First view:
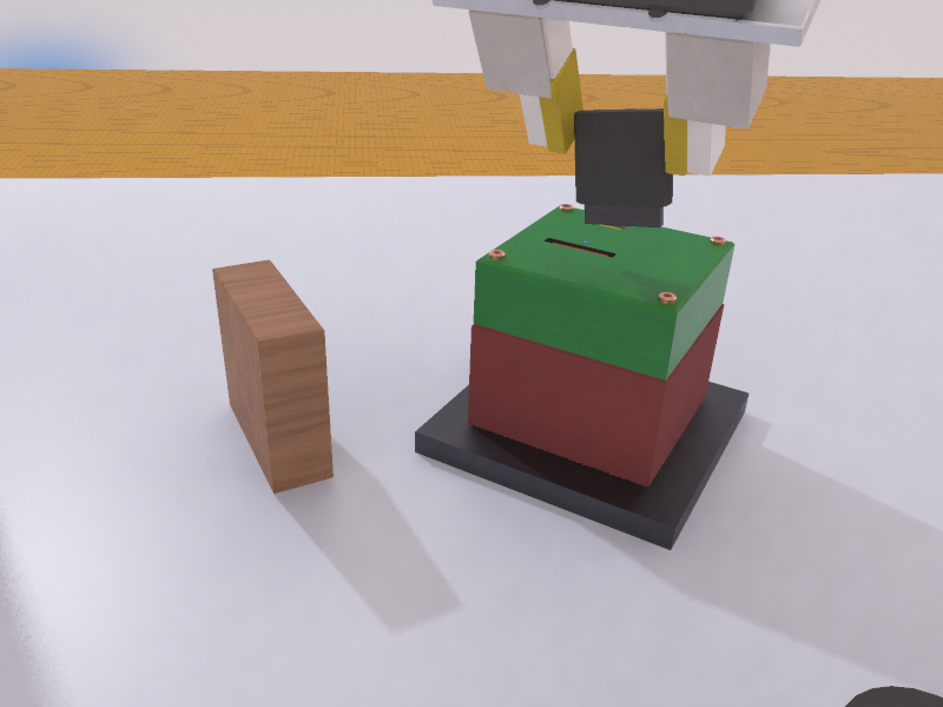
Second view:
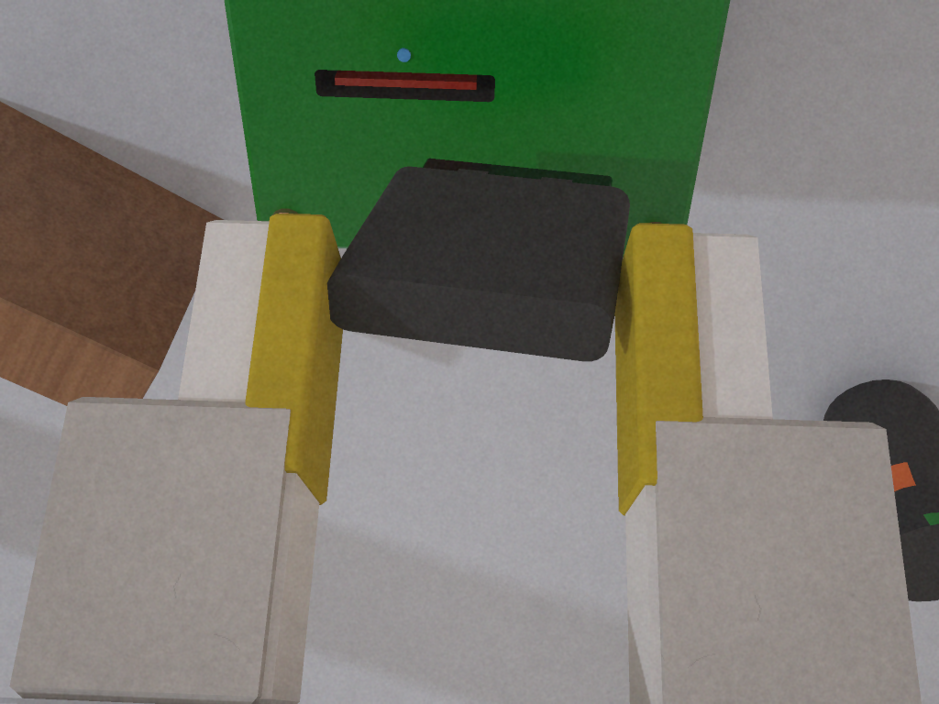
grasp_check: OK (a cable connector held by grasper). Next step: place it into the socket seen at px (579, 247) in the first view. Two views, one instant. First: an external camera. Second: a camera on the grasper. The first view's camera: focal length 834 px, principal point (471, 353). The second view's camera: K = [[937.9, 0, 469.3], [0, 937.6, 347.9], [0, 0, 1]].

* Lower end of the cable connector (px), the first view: (623, 224)
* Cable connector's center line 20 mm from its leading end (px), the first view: (623, 165)
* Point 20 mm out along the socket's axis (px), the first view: (585, 195)
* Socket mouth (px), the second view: (404, 85)
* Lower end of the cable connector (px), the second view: (517, 178)
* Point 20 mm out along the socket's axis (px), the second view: (391, 147)
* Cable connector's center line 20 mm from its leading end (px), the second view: (493, 243)
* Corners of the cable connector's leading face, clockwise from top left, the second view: (426, 157), (613, 175), (610, 201), (426, 182)
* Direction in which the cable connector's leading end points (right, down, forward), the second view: [0.20, -0.56, 0.80]
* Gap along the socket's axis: 15.0 mm
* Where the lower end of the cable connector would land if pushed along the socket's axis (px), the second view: (517, 131)
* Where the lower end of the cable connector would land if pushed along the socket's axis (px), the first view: (617, 264)

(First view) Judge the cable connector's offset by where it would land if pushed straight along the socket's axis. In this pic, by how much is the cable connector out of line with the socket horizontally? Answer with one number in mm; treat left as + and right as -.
-14.2 mm

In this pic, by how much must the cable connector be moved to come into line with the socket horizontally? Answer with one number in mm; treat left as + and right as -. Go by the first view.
+14.2 mm

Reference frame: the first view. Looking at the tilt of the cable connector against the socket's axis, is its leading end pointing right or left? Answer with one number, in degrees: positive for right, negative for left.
+7

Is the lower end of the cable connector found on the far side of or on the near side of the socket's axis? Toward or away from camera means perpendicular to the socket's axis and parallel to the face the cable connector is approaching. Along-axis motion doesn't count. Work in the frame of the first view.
Near side

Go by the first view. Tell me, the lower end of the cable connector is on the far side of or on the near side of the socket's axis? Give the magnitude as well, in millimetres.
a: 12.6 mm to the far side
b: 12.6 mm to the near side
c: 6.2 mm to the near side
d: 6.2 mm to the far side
b

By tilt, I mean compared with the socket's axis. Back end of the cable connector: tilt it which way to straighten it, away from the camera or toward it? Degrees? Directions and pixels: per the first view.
Toward the camera, 7°

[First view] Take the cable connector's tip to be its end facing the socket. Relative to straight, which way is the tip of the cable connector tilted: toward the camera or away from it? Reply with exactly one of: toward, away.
toward

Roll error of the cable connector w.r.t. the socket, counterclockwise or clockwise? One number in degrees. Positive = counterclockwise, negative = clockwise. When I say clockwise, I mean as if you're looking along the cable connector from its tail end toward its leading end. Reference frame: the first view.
+1

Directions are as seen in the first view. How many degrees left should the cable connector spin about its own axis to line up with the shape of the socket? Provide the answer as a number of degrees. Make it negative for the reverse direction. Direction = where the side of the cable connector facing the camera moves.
+1

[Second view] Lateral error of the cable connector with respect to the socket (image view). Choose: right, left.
Right

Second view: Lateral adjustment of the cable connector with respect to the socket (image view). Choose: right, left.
Left
